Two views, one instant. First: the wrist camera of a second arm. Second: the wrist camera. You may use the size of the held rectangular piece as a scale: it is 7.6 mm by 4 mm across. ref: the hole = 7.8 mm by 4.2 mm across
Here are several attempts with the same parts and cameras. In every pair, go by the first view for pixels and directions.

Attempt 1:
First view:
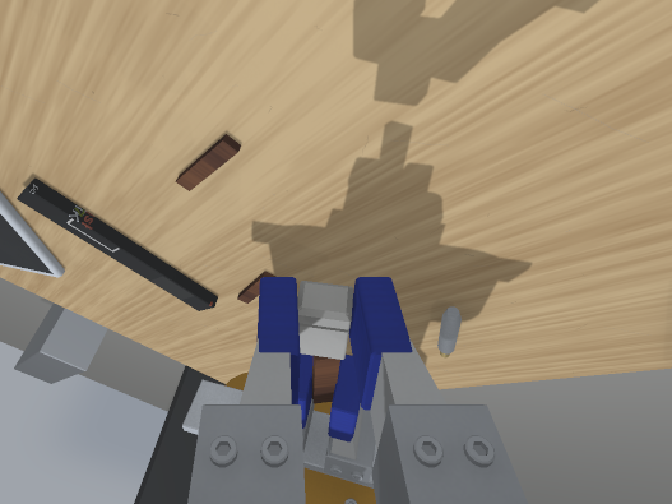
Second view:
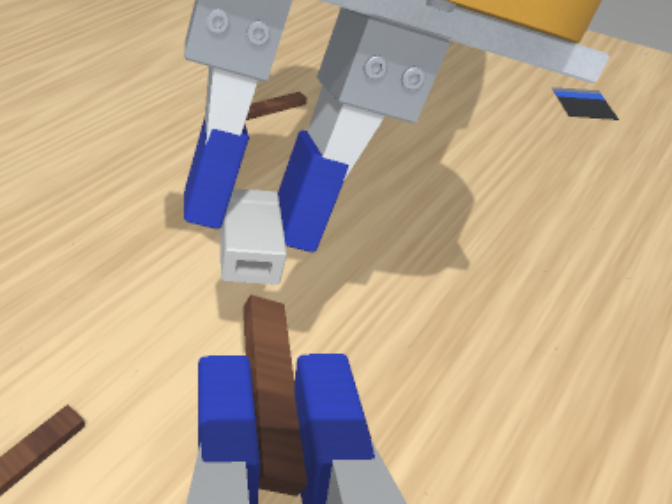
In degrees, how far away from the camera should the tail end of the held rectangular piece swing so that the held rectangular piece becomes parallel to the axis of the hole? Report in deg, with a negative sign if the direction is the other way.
0
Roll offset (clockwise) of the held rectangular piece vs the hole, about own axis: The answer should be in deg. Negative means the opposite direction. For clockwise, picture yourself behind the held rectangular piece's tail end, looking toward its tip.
16
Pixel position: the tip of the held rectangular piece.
(327, 352)
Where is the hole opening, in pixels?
(322, 340)
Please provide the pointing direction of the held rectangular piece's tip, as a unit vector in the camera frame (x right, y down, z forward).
[-0.04, -0.65, -0.76]
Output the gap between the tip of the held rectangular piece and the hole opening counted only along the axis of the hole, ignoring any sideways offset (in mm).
10.0

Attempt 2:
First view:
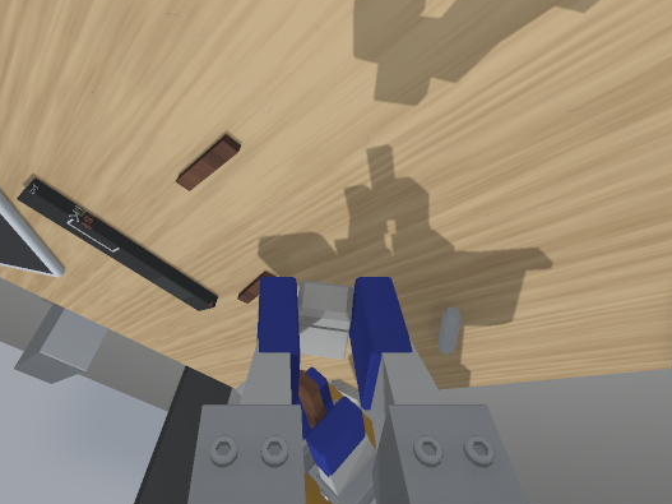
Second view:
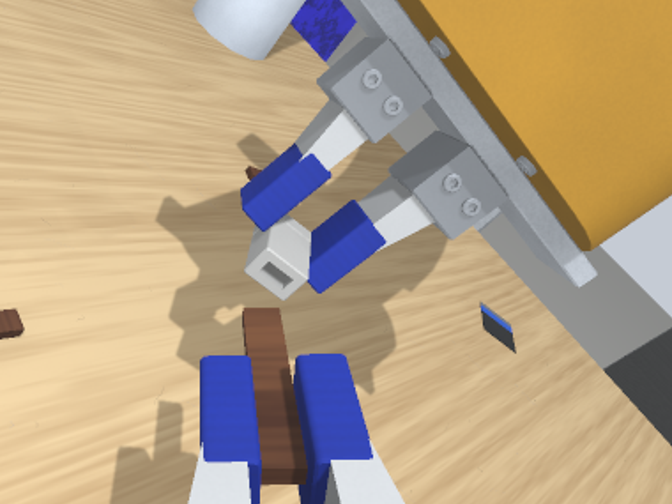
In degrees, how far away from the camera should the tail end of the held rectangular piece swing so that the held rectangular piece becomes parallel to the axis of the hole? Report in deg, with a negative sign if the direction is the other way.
6
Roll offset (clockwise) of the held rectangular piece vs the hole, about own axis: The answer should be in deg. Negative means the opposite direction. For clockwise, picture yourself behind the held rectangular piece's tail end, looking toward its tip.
-37
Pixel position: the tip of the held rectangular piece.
(304, 380)
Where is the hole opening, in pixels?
(322, 340)
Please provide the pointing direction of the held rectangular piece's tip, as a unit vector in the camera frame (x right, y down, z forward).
[-0.20, -0.73, -0.66]
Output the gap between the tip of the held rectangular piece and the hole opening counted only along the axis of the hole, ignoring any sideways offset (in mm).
23.5

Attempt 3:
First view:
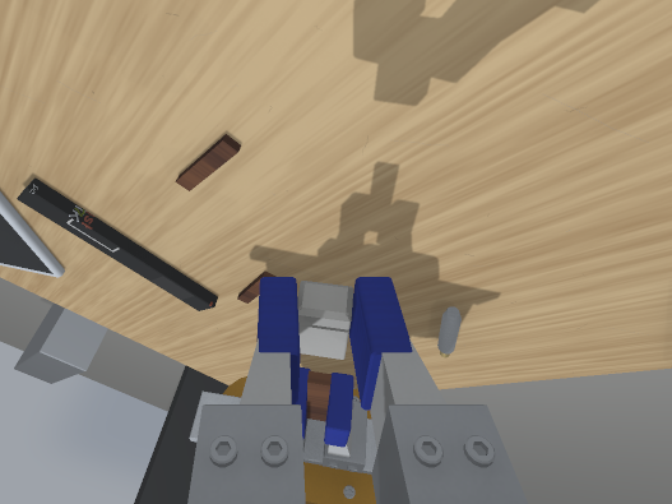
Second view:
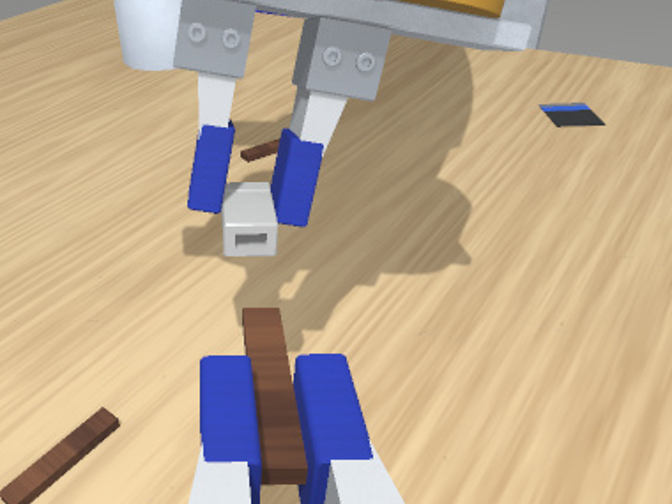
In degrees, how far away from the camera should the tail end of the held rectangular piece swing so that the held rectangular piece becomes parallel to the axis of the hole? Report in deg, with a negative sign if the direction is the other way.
0
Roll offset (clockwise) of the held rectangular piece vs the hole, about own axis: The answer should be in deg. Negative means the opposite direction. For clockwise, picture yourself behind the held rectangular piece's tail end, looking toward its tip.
0
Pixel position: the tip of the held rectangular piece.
(319, 378)
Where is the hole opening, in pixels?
(322, 340)
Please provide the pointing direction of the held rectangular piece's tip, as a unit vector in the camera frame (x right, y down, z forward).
[-0.04, -0.65, -0.76]
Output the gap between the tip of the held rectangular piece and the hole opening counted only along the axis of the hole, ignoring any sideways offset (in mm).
28.9

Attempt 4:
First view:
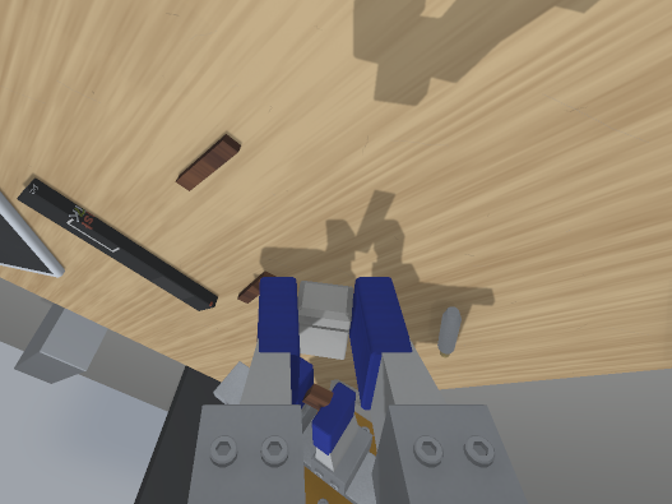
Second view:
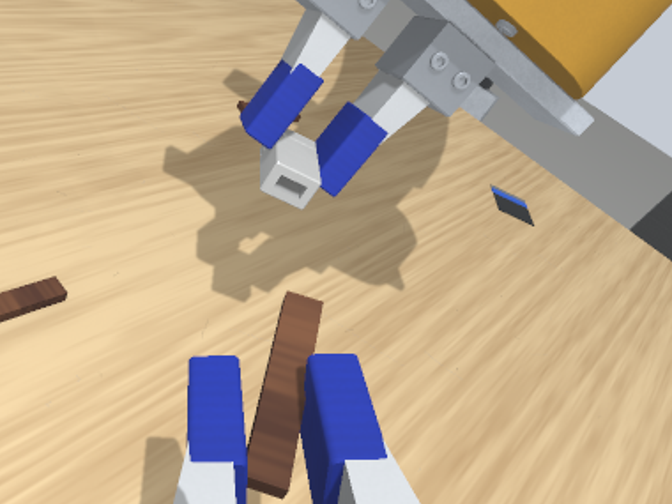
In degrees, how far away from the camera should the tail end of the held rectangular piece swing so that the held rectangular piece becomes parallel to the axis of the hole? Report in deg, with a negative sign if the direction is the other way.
-13
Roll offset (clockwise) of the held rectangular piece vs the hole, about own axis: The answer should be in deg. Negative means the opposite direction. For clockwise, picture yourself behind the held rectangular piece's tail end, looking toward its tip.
-16
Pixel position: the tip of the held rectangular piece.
(321, 393)
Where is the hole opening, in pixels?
(322, 340)
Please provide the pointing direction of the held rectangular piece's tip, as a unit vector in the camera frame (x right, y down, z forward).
[0.02, -0.45, -0.89]
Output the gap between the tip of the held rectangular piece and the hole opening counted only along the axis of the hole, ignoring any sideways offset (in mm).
43.4

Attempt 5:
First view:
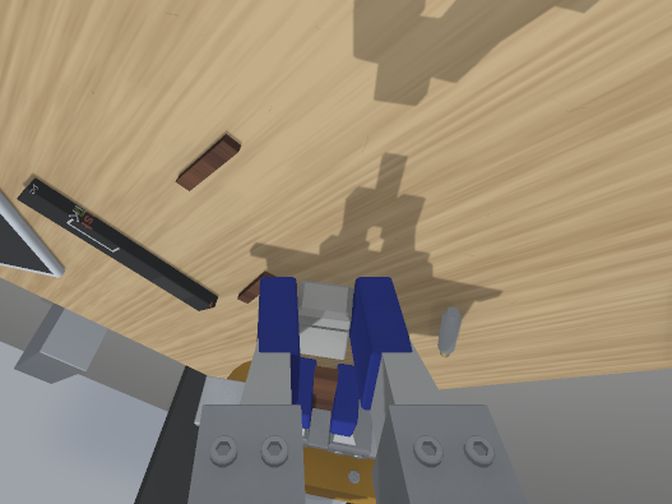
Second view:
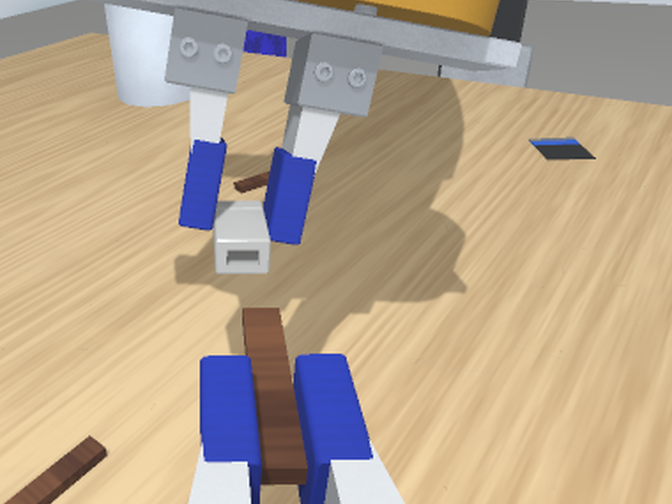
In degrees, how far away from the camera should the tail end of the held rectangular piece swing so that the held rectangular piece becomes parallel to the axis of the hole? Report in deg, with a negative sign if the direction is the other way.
-4
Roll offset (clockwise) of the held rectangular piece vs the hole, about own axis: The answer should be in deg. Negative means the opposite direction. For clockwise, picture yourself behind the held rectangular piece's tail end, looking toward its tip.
-1
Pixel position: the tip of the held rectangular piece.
(326, 373)
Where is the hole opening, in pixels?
(322, 340)
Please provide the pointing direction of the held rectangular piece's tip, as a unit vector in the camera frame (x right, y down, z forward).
[-0.05, -0.60, -0.80]
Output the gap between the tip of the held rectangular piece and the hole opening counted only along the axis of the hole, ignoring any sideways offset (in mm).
24.0

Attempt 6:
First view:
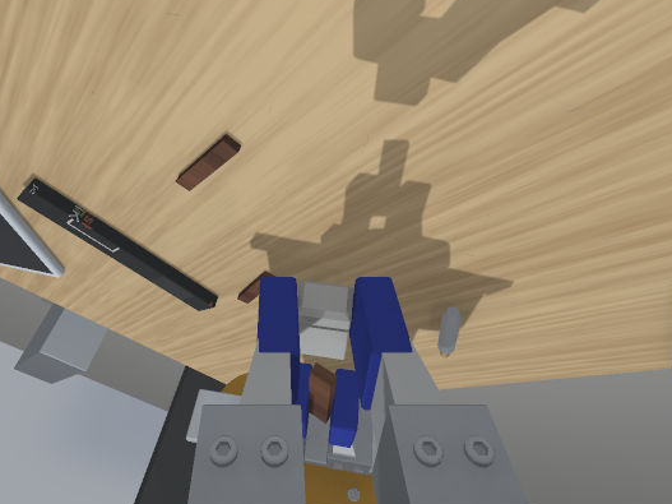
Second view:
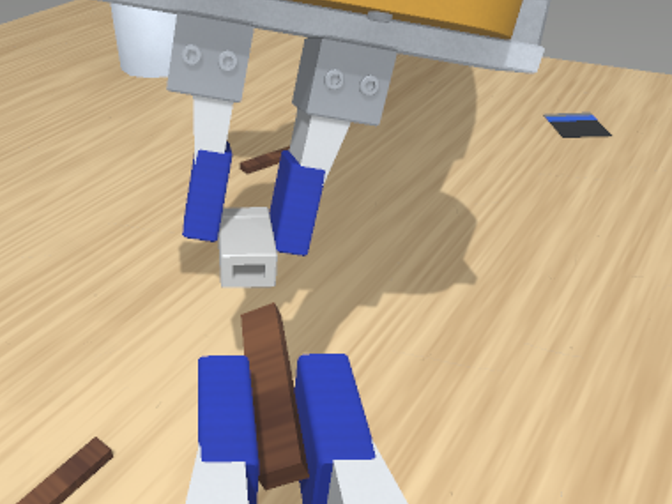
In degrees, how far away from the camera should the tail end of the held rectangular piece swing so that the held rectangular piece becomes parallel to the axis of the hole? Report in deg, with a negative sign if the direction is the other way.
0
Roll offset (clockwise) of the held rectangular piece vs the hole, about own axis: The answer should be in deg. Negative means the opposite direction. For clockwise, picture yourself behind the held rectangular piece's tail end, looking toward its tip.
-25
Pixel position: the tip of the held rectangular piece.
(323, 374)
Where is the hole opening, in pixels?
(322, 340)
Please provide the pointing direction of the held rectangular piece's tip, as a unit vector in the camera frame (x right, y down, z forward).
[-0.04, -0.65, -0.76]
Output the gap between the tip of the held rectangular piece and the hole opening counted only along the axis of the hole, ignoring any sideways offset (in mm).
18.8
